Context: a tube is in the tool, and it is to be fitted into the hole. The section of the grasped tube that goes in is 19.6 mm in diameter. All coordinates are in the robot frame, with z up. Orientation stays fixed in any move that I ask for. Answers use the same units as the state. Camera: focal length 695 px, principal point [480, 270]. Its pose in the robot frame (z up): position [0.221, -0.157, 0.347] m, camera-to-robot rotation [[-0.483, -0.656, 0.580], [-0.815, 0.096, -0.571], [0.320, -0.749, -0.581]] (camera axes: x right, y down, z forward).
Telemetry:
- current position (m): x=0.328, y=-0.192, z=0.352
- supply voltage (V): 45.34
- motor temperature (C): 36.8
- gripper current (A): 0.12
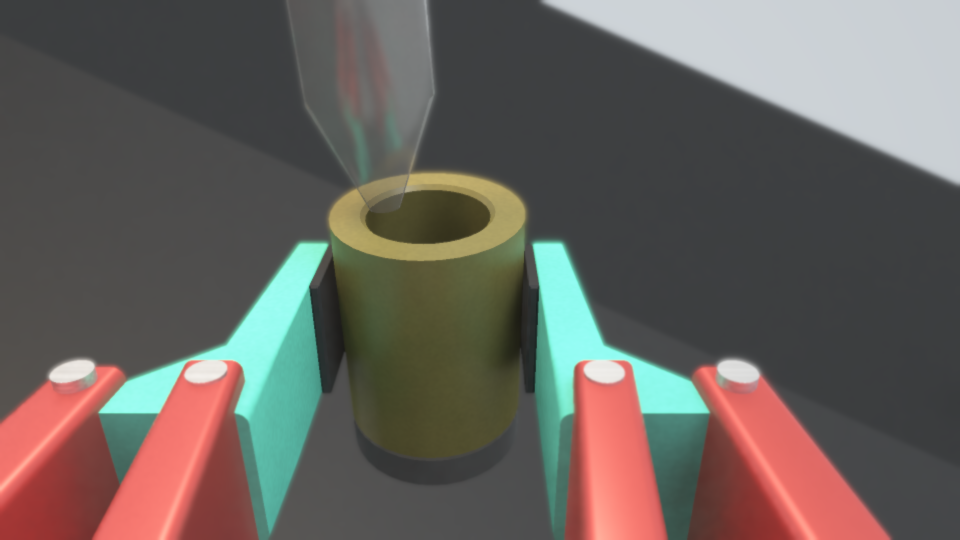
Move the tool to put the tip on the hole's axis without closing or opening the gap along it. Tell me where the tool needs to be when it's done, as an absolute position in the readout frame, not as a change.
x=0.324, y=-0.197, z=0.354
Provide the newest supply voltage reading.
45.34 V
